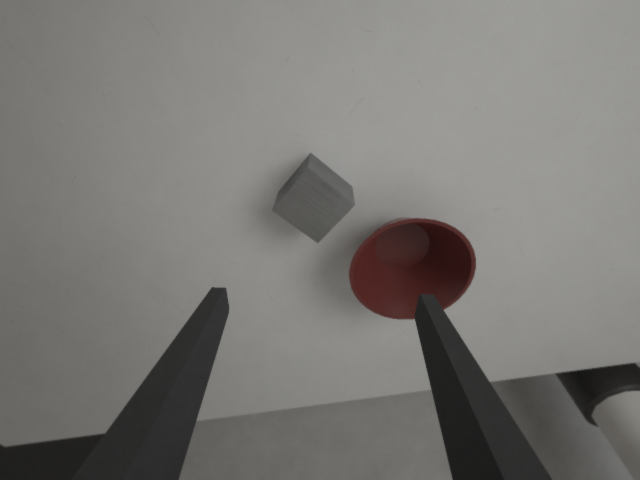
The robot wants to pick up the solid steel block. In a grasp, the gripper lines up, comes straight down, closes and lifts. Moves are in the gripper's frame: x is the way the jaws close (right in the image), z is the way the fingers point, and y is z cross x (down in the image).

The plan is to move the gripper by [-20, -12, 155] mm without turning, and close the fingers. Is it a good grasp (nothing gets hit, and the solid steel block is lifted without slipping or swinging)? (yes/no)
no
